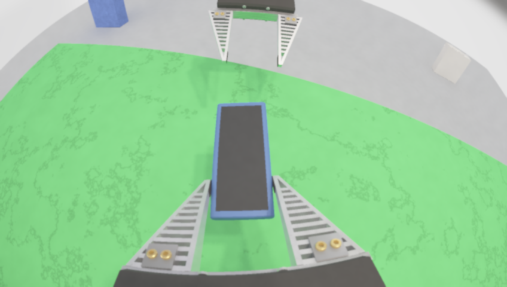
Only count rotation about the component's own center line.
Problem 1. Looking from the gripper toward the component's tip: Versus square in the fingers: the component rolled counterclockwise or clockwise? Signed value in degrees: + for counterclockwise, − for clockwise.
0

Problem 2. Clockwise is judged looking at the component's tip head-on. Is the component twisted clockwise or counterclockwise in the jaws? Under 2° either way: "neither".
neither

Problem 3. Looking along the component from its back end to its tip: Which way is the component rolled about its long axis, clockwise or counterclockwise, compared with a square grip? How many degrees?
0°
